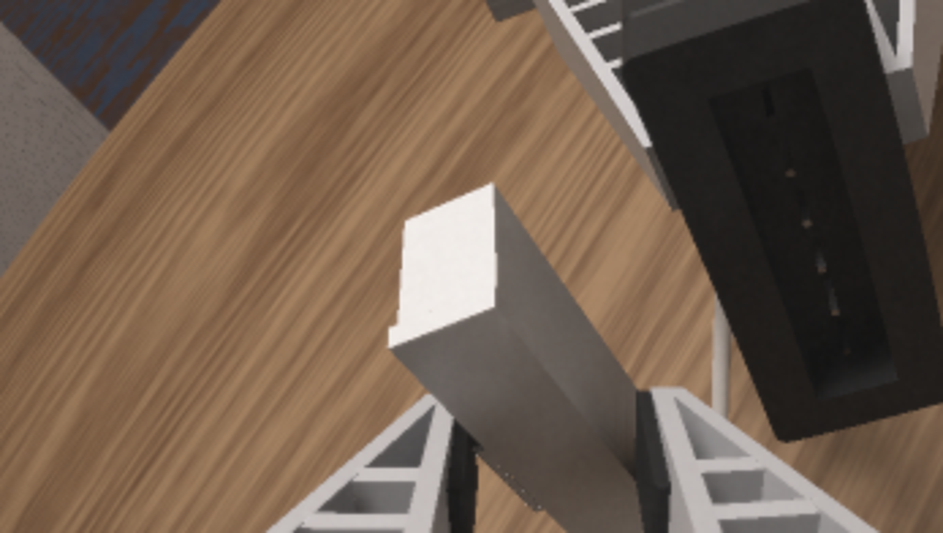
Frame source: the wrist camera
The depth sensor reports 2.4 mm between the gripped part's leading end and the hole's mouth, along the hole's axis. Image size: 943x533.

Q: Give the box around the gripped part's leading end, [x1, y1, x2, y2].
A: [405, 180, 665, 451]
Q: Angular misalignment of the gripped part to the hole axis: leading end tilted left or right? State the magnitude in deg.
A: Left, 7°
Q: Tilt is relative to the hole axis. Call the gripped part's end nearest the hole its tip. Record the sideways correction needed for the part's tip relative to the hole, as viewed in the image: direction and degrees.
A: Right, 7°
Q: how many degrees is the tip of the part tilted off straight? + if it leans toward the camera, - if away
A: +4°
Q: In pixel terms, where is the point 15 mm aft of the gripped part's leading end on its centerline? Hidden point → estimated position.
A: [562, 466]
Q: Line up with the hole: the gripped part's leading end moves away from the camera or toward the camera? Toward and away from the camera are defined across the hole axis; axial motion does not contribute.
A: Toward
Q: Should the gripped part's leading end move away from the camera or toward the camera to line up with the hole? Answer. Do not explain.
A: Toward
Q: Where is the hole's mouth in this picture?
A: [817, 257]
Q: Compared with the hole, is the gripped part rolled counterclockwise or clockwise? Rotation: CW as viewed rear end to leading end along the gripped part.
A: Counterclockwise
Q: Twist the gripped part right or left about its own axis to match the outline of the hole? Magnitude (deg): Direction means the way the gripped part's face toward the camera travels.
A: Right, 3°
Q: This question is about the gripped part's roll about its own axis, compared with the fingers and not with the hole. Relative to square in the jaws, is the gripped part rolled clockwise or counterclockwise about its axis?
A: Counterclockwise
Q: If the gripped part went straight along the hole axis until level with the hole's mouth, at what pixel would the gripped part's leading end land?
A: [552, 319]
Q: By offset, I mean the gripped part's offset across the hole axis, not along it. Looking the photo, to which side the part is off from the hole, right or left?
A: Left
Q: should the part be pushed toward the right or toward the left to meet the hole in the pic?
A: toward the right
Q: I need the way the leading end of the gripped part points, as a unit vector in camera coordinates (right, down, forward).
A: [-0.06, -0.68, 0.73]
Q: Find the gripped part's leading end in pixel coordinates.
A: [551, 336]
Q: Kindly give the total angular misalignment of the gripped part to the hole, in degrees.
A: 8°
